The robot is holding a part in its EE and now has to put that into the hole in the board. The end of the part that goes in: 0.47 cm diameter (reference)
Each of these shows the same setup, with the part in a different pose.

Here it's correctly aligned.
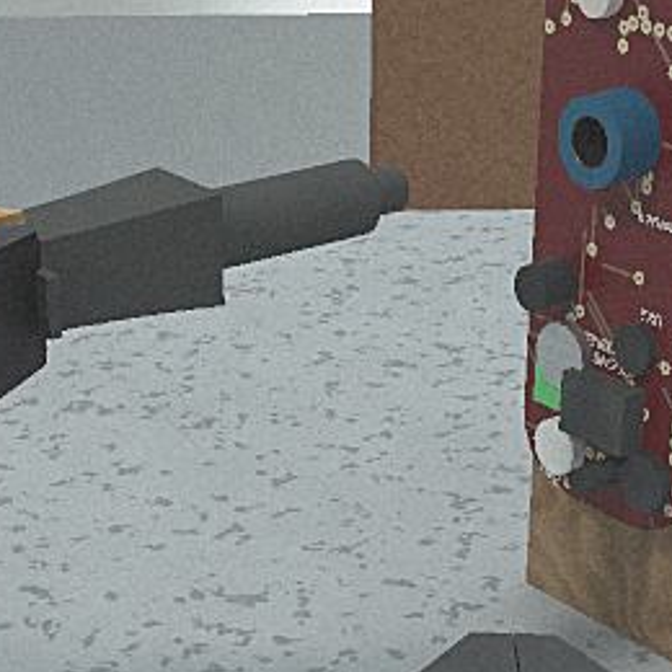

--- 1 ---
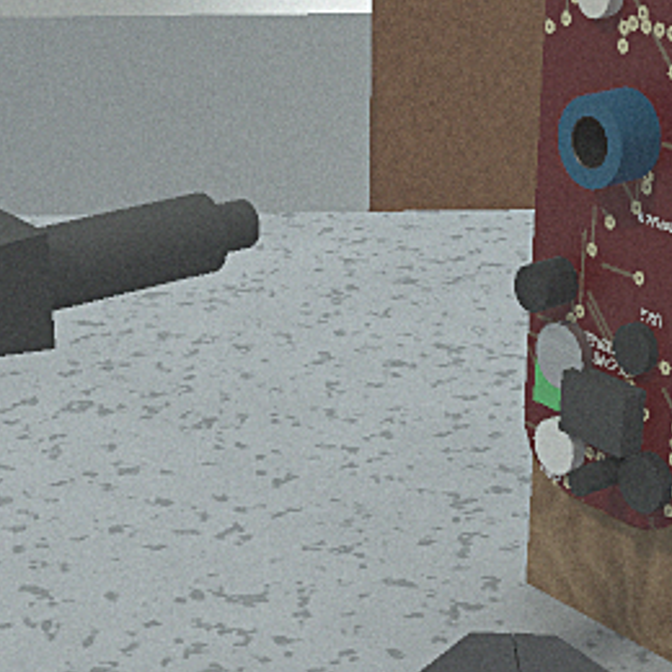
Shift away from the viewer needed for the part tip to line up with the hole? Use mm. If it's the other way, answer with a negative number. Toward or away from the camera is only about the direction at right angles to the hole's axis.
0
